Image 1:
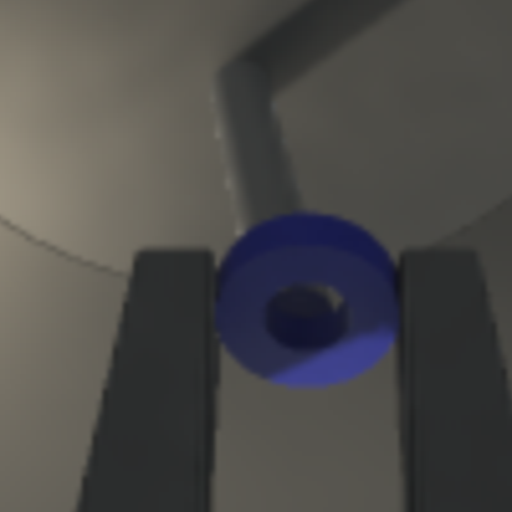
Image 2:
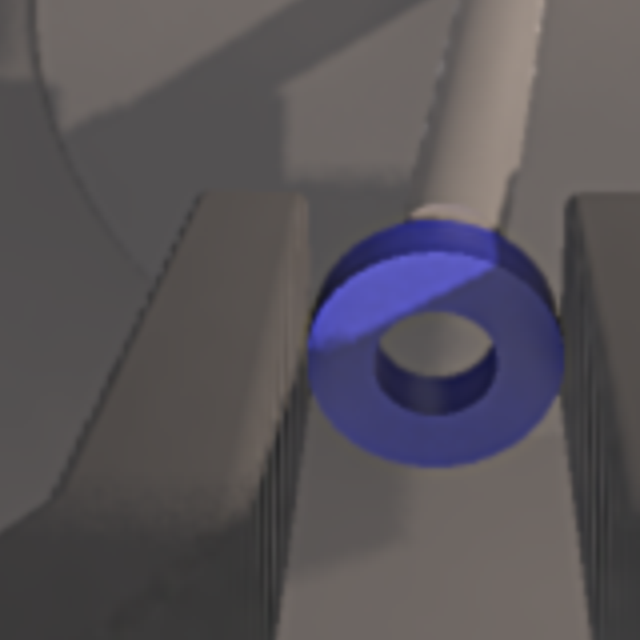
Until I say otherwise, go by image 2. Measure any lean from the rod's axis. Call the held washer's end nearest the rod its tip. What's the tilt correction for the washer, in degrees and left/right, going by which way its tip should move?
6° right
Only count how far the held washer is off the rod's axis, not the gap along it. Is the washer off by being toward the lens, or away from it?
Away from the lens, 4.6 mm.
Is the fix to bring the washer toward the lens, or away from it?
Toward the lens, 4.6 mm.
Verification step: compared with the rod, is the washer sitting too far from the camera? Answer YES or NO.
YES
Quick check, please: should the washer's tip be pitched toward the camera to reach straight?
Yes
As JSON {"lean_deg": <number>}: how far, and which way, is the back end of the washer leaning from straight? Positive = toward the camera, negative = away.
{"lean_deg": 11}
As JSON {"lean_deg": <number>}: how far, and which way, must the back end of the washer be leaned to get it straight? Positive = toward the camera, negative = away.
{"lean_deg": -11}
